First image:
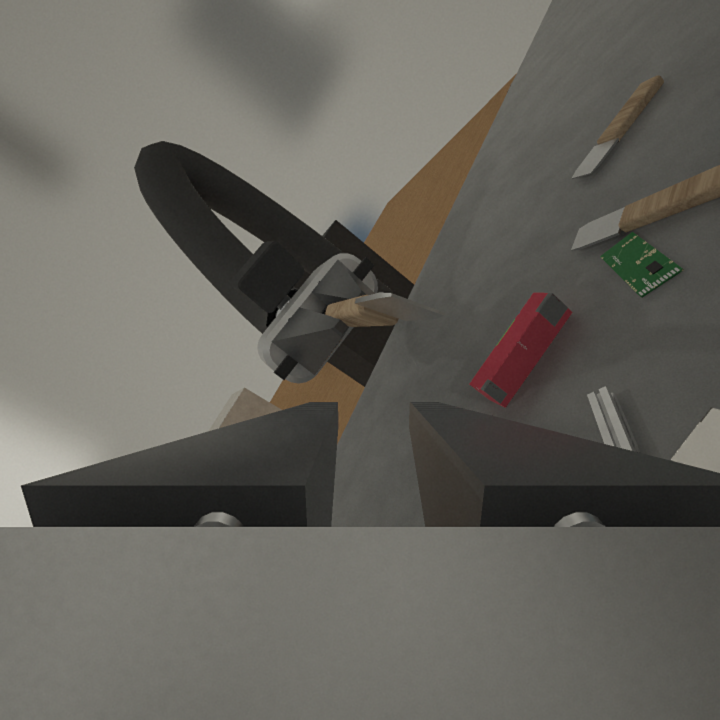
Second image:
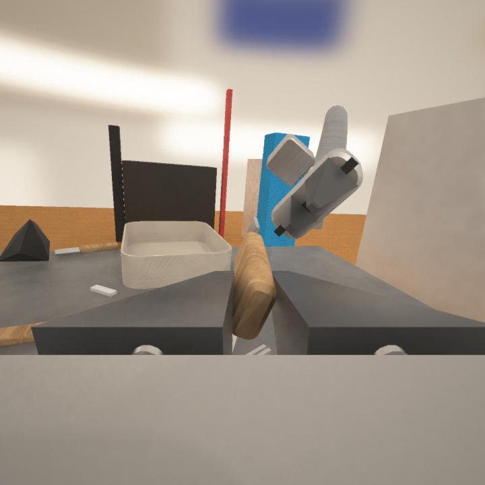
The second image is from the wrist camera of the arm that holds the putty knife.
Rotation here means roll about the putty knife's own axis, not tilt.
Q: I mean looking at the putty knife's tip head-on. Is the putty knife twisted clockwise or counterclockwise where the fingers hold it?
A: Counterclockwise

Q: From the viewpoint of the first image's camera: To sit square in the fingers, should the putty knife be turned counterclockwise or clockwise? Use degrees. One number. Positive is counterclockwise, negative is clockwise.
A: -23
